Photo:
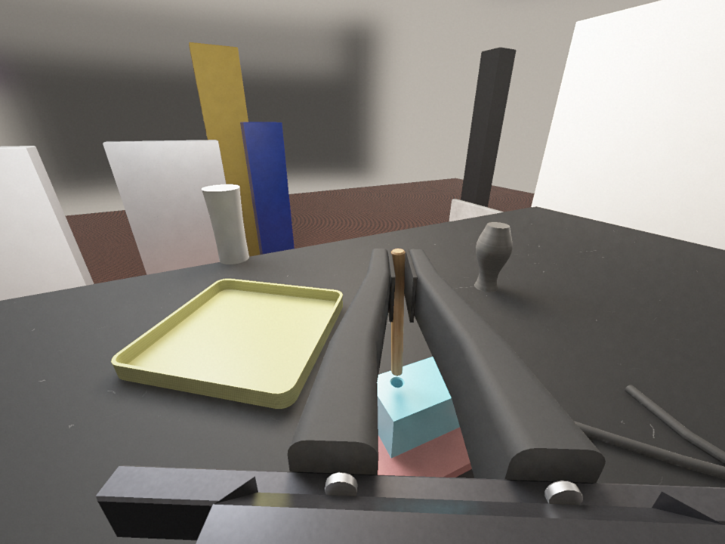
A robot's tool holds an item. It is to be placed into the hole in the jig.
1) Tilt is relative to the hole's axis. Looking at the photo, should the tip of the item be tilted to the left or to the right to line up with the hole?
To the left.

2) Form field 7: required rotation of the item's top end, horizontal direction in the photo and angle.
Right, 3°
